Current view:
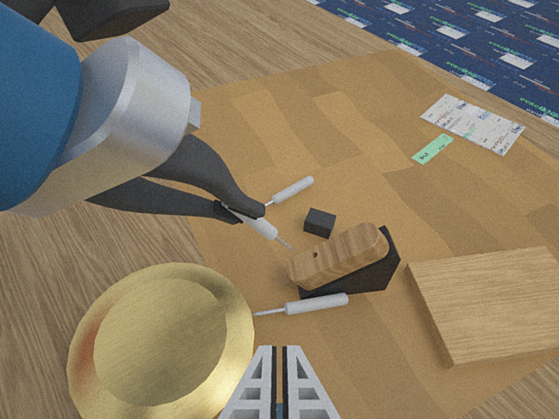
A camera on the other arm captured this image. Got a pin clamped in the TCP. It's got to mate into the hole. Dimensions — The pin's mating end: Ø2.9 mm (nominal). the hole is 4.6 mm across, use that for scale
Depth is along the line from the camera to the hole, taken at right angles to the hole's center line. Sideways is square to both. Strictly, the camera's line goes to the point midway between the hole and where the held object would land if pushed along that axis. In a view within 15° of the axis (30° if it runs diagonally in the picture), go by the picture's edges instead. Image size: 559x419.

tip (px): x=293, y=250
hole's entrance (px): x=314, y=255
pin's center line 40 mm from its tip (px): x=261, y=226
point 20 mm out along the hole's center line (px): x=301, y=244
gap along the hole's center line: 17 mm
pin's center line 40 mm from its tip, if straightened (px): x=261, y=226
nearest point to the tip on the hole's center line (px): x=303, y=245
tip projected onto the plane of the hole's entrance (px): x=305, y=259

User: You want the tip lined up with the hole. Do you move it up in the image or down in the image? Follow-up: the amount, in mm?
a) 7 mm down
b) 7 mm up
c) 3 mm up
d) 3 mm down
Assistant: b

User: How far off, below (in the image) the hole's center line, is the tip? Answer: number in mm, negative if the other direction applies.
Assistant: +7

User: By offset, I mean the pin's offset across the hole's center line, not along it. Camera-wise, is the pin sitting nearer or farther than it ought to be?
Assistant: farther
